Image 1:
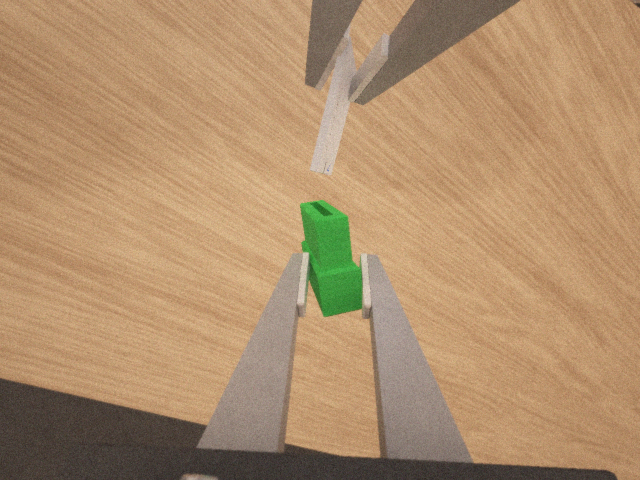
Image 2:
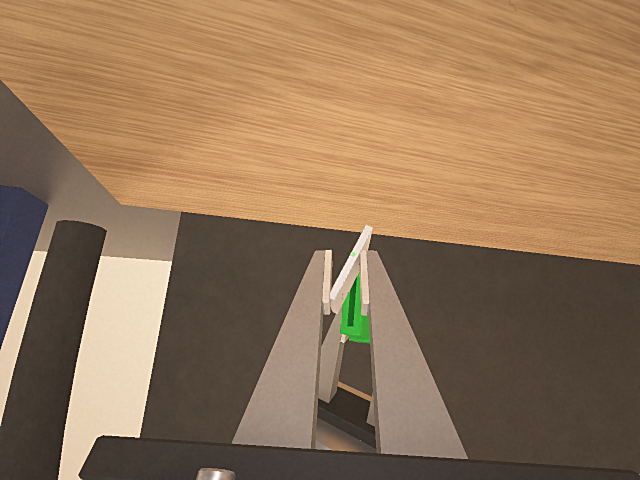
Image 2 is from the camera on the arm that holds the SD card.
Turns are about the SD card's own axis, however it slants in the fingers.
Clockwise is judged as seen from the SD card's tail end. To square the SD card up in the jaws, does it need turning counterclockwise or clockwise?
counterclockwise

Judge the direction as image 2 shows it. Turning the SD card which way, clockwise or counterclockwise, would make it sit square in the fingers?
counterclockwise
